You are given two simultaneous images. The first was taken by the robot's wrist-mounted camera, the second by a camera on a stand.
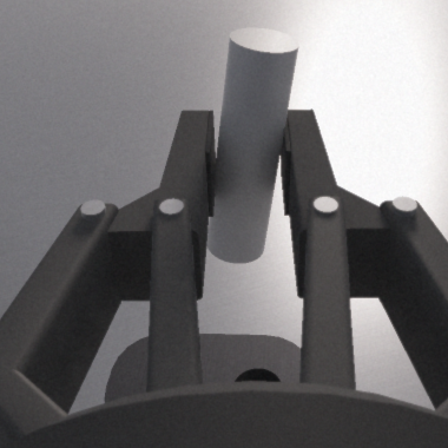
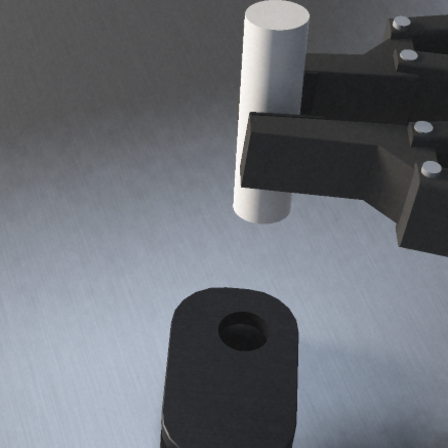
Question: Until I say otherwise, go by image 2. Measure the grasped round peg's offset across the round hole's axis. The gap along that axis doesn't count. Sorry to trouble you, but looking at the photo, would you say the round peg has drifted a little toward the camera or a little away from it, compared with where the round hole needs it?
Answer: toward

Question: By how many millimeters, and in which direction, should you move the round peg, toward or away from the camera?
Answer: 3.6 mm away from the camera

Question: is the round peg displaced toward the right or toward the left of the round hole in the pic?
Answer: toward the right

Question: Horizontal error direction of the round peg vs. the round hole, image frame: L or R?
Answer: R

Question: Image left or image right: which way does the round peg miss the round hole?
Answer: Image right

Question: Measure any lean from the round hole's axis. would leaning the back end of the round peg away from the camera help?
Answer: no

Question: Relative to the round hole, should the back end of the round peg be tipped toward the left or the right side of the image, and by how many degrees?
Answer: Toward the right side, 2.0 degrees
